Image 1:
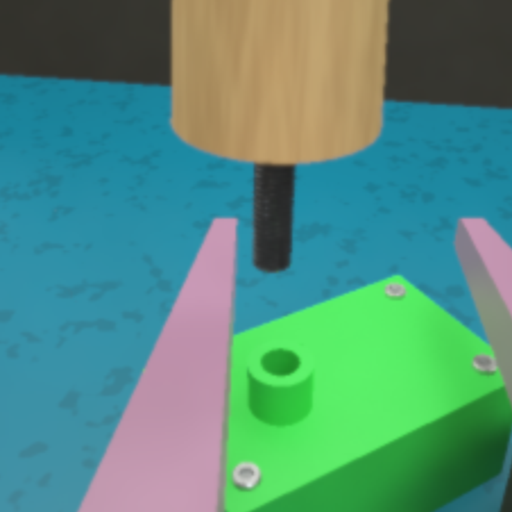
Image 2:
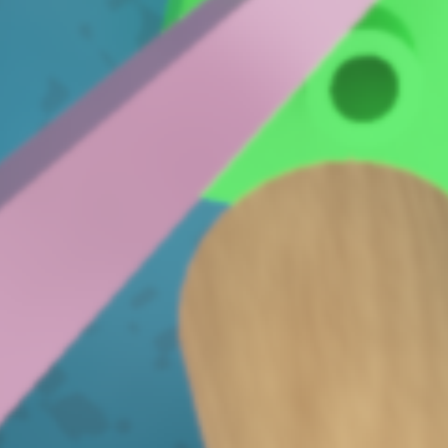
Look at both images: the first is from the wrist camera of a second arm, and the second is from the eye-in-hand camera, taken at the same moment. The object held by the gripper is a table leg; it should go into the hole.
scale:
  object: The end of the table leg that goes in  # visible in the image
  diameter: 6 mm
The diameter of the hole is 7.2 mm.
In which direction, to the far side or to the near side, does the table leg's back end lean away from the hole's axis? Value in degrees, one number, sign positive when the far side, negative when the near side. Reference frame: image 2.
1

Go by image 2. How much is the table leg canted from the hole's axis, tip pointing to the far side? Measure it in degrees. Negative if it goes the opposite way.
-1

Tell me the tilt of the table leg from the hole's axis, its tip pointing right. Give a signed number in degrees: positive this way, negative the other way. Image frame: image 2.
-2

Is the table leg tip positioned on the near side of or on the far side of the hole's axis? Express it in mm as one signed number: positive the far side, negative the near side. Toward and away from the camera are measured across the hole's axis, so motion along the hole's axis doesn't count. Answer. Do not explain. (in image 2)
3.1

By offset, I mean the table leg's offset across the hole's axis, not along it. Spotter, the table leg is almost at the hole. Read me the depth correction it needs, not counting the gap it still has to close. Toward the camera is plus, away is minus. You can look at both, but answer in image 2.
+3.1 mm
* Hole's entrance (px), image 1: (280, 362)
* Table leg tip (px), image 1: (271, 262)
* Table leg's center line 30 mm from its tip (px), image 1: (277, 64)
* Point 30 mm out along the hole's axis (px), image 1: (281, 215)
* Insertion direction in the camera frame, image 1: [0.01, 0.85, 0.52]
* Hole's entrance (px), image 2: (364, 88)
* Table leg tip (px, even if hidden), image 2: (317, 223)
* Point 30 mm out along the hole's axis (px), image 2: (387, 190)
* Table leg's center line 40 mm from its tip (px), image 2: (362, 403)
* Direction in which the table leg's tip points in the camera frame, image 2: [-0.04, -0.54, 0.84]
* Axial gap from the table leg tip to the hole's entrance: 26.2 mm
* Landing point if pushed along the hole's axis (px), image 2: (303, 133)
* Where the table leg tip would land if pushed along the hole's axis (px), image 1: (272, 392)
